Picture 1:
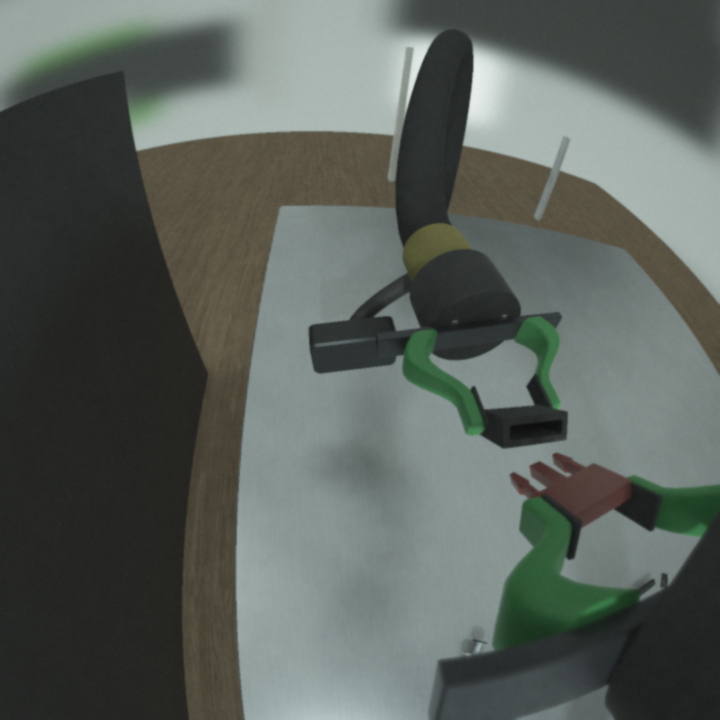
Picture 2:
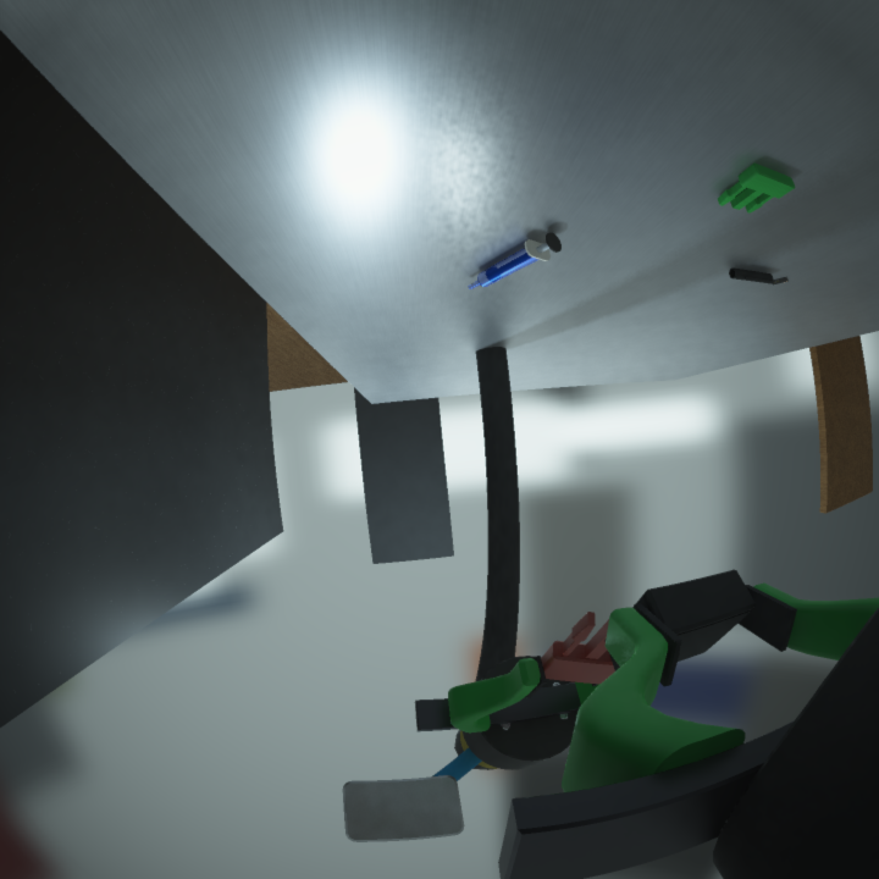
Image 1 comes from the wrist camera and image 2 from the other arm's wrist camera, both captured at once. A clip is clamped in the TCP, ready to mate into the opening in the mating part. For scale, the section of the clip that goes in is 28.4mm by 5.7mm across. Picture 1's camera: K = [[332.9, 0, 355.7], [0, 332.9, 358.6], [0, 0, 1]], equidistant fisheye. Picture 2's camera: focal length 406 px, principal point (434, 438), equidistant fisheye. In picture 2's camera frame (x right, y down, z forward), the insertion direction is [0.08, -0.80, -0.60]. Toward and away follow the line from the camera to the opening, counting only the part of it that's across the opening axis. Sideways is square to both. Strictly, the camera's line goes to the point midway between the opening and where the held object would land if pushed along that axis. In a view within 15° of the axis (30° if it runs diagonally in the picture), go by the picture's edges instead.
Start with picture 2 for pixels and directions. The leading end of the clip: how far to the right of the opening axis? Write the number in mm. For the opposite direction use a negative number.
-16.3

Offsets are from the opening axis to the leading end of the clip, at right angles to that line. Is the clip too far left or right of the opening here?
left

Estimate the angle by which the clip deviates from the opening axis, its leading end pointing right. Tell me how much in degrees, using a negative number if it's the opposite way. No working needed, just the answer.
1

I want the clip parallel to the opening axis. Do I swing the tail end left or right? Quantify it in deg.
right, 1°

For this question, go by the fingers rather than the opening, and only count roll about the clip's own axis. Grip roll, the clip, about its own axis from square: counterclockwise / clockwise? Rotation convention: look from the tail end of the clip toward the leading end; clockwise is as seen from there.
counterclockwise

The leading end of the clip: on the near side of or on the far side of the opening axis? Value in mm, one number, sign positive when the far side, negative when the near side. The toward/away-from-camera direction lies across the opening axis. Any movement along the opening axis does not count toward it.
3.2

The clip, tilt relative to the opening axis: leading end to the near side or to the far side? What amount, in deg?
far side, 2°

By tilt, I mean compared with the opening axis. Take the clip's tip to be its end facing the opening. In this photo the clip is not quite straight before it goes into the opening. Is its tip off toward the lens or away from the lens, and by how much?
Away from the lens, 2°

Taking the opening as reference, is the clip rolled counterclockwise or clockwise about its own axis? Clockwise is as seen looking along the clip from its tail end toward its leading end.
counterclockwise

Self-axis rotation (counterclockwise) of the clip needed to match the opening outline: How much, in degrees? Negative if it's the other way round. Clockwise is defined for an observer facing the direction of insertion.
-17
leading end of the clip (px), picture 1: (534, 468)
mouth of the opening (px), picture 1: (537, 429)
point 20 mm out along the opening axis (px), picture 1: (560, 438)
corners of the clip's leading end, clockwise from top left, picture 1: (509, 473), (556, 451), (558, 462), (511, 484)
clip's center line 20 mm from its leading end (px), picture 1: (556, 482)
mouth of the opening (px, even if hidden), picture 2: (657, 647)
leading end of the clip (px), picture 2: (620, 622)
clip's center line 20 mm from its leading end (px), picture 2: (597, 646)
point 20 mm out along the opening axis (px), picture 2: (631, 670)
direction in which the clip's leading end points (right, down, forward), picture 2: [0.11, -0.80, -0.60]
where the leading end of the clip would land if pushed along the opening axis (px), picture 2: (630, 610)
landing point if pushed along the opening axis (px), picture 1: (526, 463)
